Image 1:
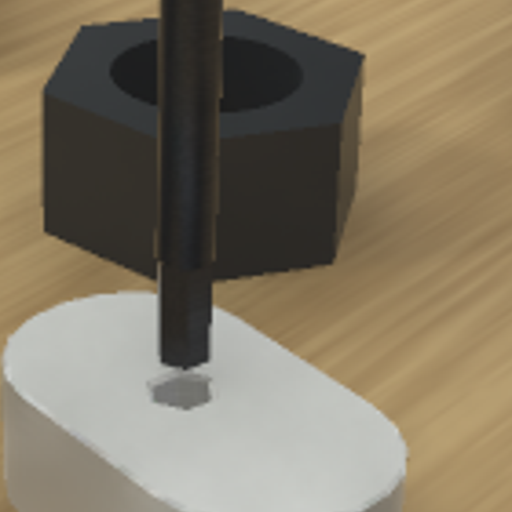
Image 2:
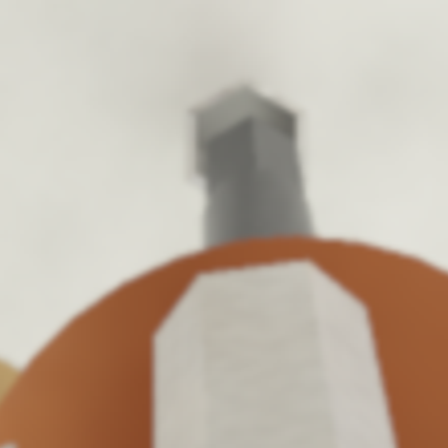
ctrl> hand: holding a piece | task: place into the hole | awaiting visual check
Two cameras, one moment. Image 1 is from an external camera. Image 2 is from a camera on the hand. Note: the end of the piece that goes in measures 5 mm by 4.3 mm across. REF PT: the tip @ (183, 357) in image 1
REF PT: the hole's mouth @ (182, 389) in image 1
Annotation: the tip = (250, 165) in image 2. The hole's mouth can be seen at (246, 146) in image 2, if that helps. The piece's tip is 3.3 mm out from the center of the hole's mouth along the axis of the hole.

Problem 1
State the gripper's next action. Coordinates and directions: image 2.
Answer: It's lined up and straight, so guide it straight in.
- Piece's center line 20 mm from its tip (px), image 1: (188, 148)
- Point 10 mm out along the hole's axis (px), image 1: (184, 289)
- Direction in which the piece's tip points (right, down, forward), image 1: [-0.04, 0.85, 0.53]
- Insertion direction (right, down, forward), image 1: [-0.04, 0.84, 0.53]
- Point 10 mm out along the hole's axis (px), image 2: (252, 203)
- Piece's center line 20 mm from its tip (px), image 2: (264, 292)
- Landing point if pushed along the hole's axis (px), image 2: (248, 147)
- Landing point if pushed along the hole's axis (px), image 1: (182, 390)
